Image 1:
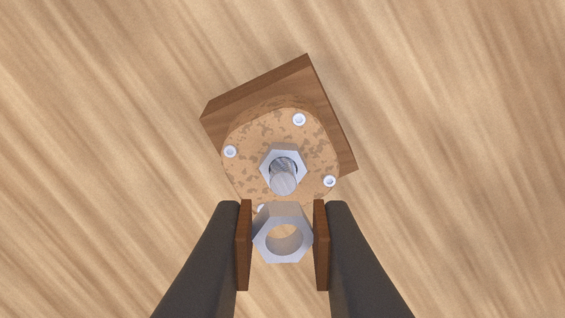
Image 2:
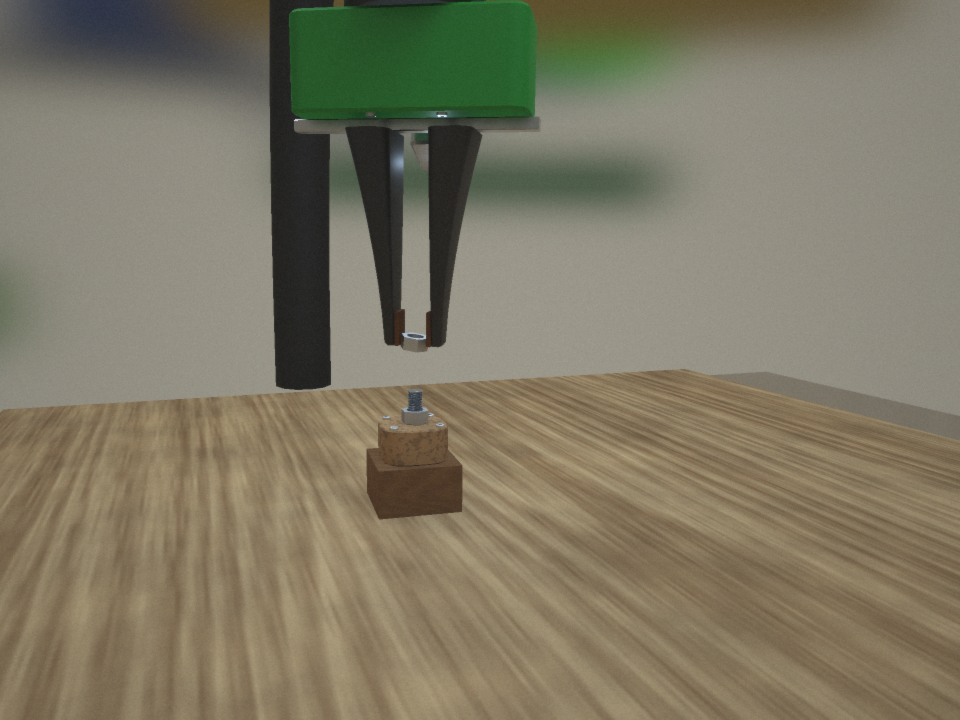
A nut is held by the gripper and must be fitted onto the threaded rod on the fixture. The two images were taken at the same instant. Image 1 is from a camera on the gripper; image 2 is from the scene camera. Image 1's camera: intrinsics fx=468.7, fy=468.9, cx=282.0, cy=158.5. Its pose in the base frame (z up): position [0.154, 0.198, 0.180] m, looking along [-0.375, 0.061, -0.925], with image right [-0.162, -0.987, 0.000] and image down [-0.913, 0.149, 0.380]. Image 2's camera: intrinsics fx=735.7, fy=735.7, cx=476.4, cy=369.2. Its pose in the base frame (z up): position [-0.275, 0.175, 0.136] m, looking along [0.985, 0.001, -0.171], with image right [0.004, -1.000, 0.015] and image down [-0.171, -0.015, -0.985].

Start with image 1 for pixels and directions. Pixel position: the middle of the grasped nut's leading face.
[280, 223]
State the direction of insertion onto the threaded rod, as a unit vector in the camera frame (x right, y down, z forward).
[0.00, -0.38, 0.92]
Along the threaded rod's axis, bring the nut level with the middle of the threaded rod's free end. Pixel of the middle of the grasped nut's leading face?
[280, 184]
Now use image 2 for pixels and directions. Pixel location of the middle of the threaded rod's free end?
[415, 390]
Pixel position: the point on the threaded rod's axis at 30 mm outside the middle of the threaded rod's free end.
[415, 332]
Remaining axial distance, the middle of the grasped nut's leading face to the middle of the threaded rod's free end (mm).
21.6 mm
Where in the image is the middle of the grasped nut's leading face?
[413, 348]
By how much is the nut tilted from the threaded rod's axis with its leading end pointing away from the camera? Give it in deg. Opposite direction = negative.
6.0
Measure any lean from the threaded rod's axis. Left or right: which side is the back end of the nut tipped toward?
Right
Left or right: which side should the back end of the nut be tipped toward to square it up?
Left
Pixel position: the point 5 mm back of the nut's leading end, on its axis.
[414, 339]
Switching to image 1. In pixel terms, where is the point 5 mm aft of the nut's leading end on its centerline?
[283, 235]
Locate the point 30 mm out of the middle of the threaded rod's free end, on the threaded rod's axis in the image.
[283, 242]
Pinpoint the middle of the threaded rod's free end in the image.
[283, 184]
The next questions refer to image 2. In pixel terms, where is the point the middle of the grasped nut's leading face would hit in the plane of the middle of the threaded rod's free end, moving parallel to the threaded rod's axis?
[413, 390]
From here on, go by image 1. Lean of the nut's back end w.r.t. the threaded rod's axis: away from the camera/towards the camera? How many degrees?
4.1° away
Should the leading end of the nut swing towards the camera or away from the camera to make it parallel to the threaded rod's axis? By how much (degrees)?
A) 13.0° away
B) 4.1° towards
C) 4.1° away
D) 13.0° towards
C
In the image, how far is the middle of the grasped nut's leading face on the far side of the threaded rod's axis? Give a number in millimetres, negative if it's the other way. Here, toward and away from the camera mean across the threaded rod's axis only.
0.0
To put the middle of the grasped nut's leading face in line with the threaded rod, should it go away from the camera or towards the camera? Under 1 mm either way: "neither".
neither
